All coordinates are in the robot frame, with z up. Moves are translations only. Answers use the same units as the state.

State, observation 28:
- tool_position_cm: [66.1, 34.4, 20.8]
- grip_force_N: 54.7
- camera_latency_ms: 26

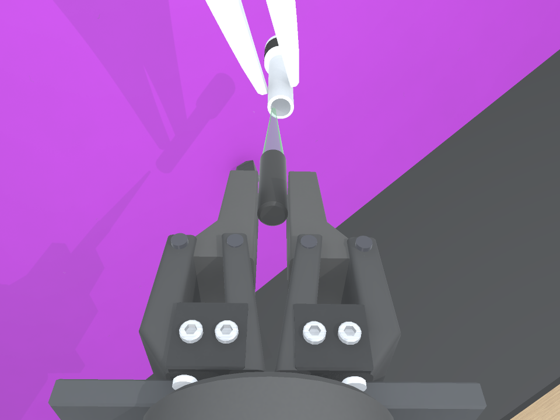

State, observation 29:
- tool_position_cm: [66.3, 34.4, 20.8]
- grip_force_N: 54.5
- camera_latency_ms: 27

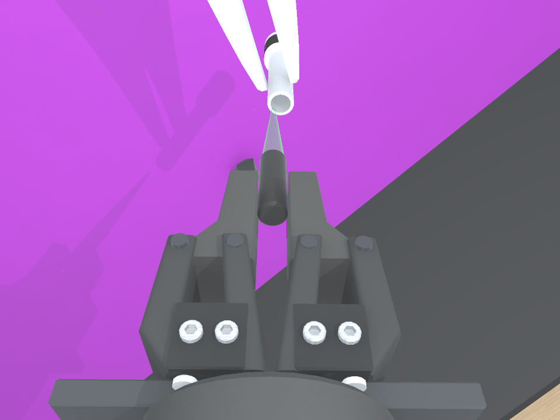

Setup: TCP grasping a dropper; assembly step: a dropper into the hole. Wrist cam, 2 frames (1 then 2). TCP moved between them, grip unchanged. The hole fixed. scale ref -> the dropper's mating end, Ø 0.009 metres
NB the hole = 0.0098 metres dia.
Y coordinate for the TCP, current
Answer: 34.4
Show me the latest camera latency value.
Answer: 27 ms
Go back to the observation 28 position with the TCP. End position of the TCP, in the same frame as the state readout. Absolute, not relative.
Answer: [66.1, 34.4, 20.8]
